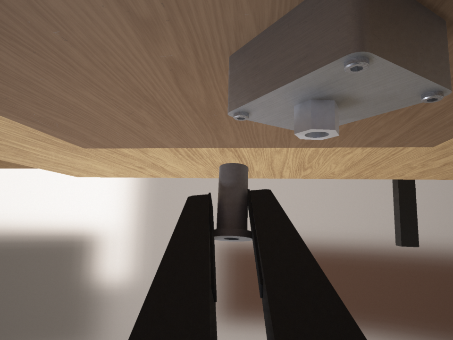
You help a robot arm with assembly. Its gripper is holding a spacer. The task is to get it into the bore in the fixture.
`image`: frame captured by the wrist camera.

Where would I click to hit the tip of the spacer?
[233, 168]

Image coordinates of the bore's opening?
[316, 134]

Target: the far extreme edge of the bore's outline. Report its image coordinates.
[315, 137]

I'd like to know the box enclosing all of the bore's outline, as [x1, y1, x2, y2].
[304, 131, 329, 137]

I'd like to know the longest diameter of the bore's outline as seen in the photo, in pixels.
24 px

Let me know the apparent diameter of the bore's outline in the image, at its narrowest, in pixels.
6 px

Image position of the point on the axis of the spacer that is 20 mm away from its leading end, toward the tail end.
[231, 232]

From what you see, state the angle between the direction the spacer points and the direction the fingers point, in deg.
26°

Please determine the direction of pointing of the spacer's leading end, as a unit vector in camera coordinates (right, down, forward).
[0.04, -0.94, 0.33]

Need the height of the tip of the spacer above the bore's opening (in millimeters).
18 mm

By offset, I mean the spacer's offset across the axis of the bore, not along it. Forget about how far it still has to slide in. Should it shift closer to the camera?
No

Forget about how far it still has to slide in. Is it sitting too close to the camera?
Yes

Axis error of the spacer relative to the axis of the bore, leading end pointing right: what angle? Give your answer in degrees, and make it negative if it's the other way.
-1

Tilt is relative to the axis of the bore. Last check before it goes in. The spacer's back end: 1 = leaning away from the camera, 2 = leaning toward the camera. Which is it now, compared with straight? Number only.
2

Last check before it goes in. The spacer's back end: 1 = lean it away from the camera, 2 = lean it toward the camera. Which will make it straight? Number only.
1
